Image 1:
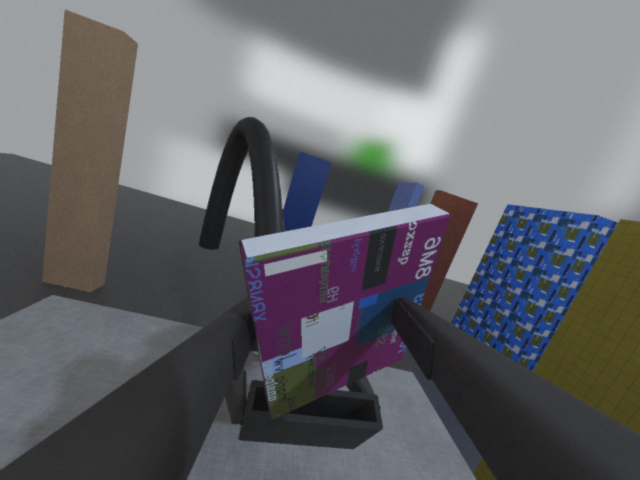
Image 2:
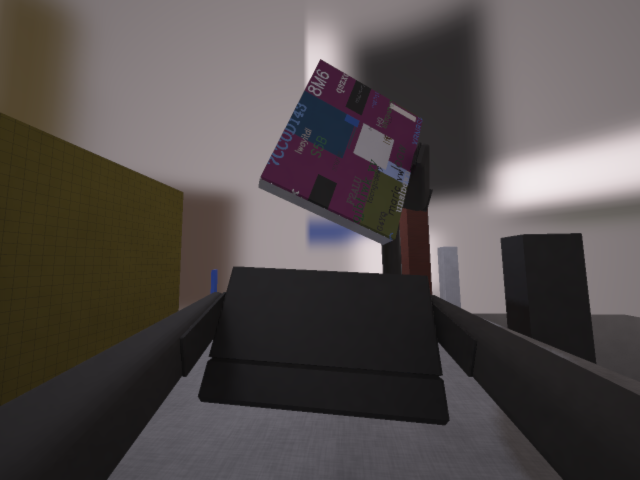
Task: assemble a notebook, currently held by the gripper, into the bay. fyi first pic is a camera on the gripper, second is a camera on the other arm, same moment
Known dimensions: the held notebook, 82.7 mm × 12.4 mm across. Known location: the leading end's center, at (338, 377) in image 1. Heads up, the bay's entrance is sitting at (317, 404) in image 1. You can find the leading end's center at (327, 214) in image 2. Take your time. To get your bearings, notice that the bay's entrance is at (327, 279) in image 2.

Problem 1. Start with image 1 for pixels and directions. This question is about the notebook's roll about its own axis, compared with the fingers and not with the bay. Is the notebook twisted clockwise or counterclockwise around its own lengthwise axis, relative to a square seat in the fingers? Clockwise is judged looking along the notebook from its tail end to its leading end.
Counterclockwise
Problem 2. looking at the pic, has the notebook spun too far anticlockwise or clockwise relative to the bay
anticlockwise
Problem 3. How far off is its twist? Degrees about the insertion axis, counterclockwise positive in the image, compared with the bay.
+23
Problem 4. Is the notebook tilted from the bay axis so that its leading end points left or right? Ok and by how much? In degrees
Right, 14 degrees
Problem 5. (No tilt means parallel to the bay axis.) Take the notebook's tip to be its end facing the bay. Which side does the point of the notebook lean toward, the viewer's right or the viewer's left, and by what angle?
The viewer's right, 14°
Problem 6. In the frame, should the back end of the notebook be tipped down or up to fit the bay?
down
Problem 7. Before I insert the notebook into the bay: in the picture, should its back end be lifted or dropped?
Dropped
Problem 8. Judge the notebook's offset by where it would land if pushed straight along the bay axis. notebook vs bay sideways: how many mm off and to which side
2.4 mm, right
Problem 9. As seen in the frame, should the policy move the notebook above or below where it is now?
Below
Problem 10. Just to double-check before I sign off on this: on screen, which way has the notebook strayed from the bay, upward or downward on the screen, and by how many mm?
Upward, 2.4 mm
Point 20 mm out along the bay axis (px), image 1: (325, 393)
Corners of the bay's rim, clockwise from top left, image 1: (256, 386), (373, 400), (377, 422), (252, 409)
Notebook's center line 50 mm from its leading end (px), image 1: (345, 319)
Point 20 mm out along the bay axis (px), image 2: (329, 244)
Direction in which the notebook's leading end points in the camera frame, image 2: [-0.31, 0.88, -0.37]
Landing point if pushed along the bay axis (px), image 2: (322, 277)
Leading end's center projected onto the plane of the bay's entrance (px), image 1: (320, 401)
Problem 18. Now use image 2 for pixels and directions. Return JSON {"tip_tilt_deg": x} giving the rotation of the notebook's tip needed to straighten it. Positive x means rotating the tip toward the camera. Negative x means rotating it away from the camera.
{"tip_tilt_deg": 7}
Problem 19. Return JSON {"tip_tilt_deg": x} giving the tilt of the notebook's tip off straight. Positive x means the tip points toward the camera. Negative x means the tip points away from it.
{"tip_tilt_deg": -7}
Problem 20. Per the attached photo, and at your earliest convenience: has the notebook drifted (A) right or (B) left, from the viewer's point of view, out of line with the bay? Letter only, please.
B
